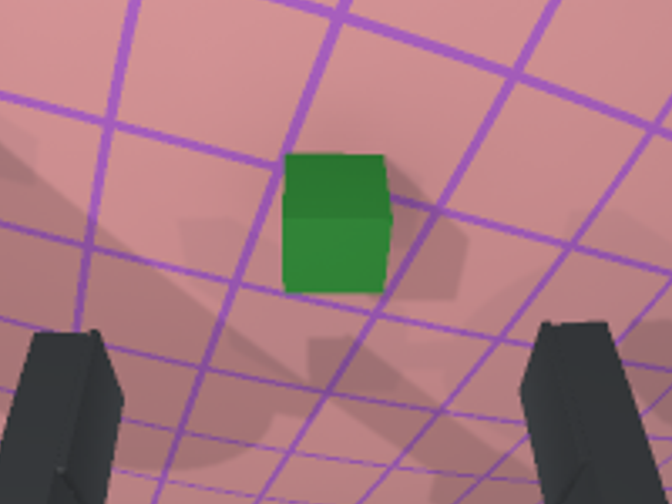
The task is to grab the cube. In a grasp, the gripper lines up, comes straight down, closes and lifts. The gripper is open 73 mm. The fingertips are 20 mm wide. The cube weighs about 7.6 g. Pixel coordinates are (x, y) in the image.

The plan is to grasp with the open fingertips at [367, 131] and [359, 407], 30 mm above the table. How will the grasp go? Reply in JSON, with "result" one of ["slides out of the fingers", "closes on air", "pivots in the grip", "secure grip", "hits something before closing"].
{"result": "closes on air"}
